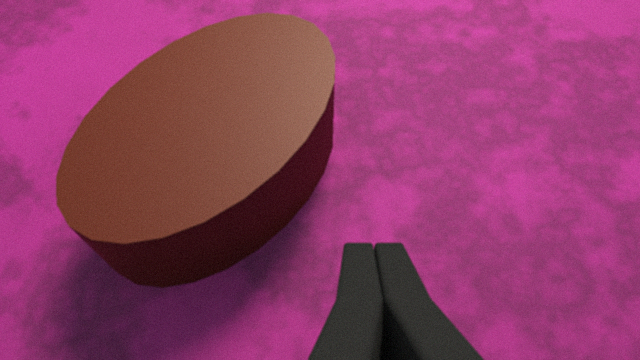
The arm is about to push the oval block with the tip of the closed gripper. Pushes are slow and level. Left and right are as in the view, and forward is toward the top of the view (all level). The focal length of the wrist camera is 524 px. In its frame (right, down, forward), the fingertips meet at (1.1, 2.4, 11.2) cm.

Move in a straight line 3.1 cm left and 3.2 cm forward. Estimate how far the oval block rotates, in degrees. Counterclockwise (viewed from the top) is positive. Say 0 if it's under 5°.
0

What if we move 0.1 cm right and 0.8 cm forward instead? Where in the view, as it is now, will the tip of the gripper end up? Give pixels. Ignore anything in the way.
(375, 256)

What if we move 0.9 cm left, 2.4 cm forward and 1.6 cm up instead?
(328, 154)

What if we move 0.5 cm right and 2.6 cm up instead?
(413, 246)
